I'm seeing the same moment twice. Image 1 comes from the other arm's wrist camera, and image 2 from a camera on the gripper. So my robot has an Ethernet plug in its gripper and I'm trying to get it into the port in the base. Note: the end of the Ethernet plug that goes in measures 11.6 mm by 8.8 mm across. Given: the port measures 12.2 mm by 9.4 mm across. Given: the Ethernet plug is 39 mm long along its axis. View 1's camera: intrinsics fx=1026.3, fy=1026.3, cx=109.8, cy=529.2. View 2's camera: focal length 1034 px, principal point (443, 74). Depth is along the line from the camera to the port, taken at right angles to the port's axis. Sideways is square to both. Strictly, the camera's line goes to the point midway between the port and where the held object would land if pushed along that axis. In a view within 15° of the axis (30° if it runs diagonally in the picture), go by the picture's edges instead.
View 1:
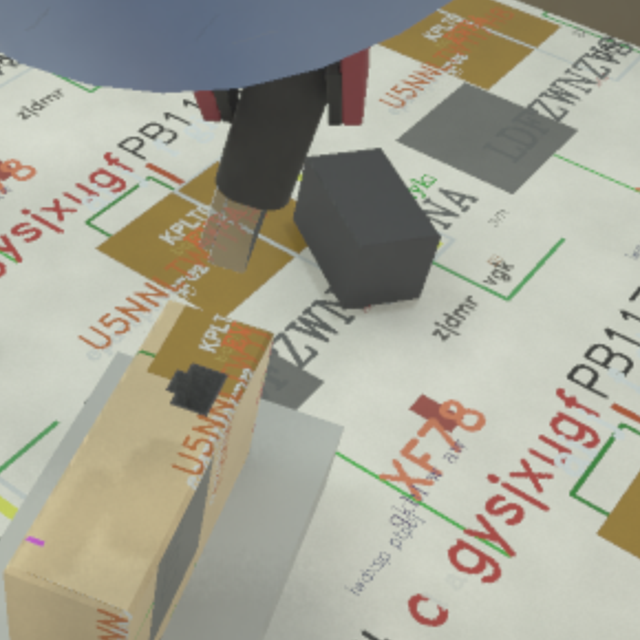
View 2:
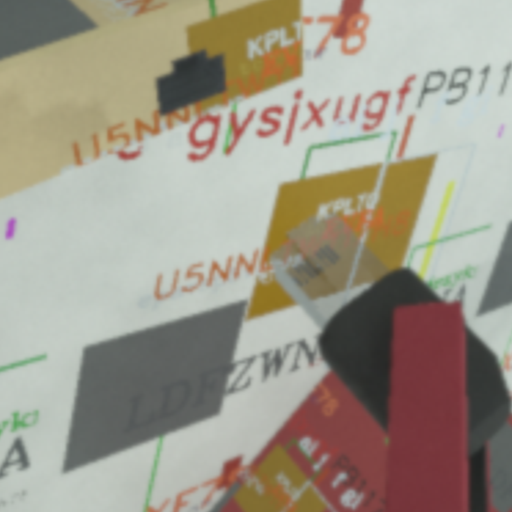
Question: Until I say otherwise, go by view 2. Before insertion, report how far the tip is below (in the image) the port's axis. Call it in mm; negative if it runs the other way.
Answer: 6

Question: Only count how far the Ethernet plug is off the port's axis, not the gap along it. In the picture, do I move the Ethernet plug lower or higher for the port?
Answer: Move it higher in the picture.

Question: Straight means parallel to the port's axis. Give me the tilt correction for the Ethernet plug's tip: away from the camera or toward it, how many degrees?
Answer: Away from the camera, 8°

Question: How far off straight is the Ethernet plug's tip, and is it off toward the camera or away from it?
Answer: 8°, toward the camera
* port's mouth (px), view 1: (199, 389)
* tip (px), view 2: (303, 244)
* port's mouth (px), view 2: (191, 84)
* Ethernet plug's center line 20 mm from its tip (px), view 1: (264, 150)
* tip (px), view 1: (230, 248)
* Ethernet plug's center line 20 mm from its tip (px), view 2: (387, 335)

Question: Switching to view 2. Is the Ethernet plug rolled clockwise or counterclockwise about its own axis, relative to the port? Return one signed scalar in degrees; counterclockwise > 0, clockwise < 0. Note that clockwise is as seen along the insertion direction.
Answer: 11

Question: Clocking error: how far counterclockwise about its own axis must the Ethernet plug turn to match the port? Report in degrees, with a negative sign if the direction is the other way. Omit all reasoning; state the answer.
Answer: -11
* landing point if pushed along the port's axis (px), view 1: (205, 410)
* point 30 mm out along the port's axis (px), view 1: (215, 277)

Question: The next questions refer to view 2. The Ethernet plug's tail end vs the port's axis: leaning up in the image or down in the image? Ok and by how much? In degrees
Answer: 3 deg down

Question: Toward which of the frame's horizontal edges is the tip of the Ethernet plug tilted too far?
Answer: Toward the top edge
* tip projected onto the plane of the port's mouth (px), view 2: (167, 110)

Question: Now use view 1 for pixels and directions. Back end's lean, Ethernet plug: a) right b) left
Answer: a

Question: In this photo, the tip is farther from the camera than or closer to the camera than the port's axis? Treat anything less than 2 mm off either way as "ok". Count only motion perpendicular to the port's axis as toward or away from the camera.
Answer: closer
